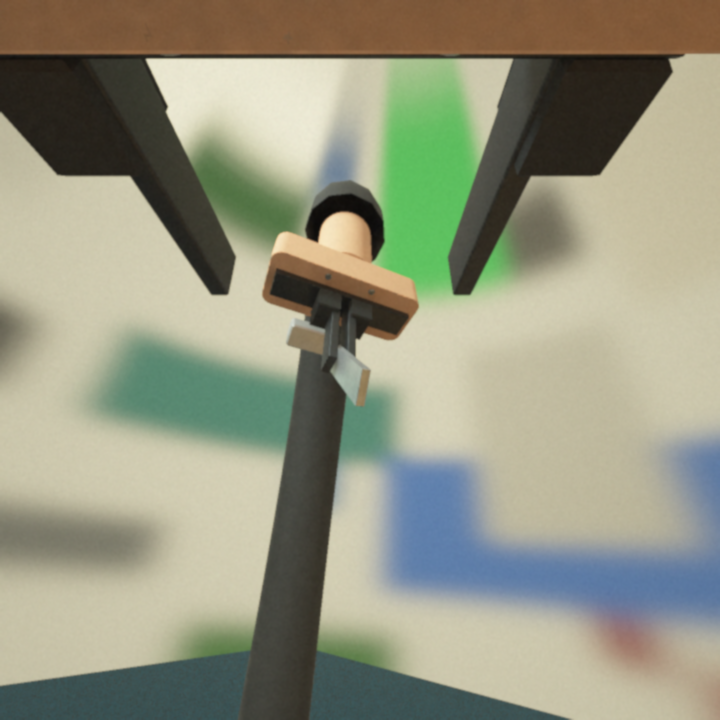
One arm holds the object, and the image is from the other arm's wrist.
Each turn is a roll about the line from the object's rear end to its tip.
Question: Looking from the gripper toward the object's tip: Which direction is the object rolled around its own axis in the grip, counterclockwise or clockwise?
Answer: Clockwise
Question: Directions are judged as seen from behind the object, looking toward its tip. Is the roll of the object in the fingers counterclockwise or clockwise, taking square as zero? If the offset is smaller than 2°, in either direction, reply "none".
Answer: Clockwise
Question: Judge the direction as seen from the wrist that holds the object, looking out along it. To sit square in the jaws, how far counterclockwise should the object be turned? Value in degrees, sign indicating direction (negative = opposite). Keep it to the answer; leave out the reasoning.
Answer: 8
